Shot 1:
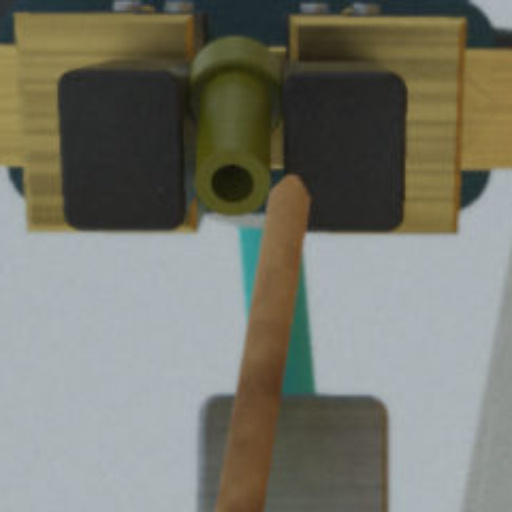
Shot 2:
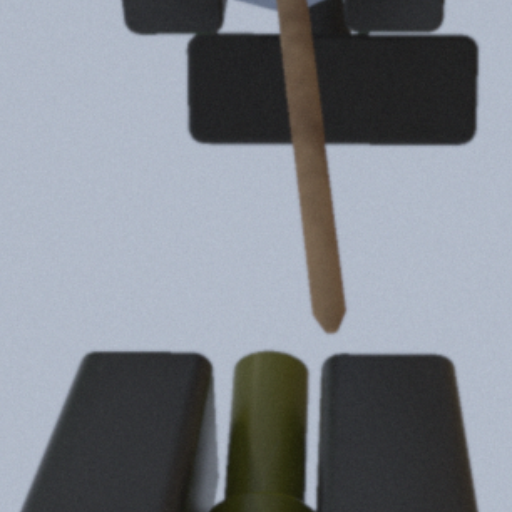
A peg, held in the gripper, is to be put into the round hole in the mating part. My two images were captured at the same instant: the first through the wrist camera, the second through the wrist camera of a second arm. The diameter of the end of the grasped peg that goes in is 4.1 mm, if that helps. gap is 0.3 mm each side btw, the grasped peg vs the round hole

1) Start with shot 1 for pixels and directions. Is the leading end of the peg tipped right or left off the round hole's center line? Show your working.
Leading end at (292, 180)
30 mm back along its center line: (252, 427)
If it were straight, that would be at (295, 364)
The difference has a component of 40.3 px left
At about 11.63 px/mm, that's 40.3 / 11.63 = 3.5 mm
Its back end leans asin(3.5 / 30) = 7° that way, so its leading end points right
Answer: right
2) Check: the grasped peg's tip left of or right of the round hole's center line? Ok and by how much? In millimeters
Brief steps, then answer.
Leading end at (292, 180), round hole at (232, 183)
Gap along the axis ≈ 11.0 mm
Pushed straight in, it lands at (291, 126)
Its miss has a component of 58.4 px right
Scale that way ≈ 9.5 px/mm
Offset = 58.4 / 9.5 = 6.1 mm
Answer: right, 6.1 mm
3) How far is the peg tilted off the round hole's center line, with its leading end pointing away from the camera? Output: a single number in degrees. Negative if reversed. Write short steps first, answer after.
If it were straight, the peg would be seen about 30° from end-on
It's seen about 46° from end-on
Its back end leans 46 - 30 = 16° away from the camera, so its leading end points toward the camera
Answer: -16
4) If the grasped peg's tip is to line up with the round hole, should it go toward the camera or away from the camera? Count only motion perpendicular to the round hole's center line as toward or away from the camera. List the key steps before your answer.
Shot 1: leading end at (292, 180), round hole at (232, 183)
Shot 2: leading end at (331, 331), round hole at (271, 373)
Let g be the gap along the axis, d the offset away from shot 1's camera, and s the offset to the right in shot 1
s ≈ 6.1 mm
In shot 1 it looks -0.7 mm out along the axis: 0.5 g + 0.86 d - 0.03 s = -0.7
In shot 2 it looks 5.3 mm out along the axis: 0.81 g + 0.58 d + 0.06 s = 5.3
Solving: g = 11.2 mm, d = -7.1 mm
Answer: away
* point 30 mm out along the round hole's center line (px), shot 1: (225, 351)
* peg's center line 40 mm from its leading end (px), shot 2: (297, 47)
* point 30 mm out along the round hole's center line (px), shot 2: (281, 174)
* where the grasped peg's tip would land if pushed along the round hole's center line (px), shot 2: (330, 409)
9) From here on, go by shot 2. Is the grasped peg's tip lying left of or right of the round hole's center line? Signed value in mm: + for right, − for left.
6.6
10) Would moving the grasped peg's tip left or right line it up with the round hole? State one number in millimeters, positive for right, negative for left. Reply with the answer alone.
-6.6
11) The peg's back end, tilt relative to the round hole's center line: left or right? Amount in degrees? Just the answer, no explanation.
left, 8°
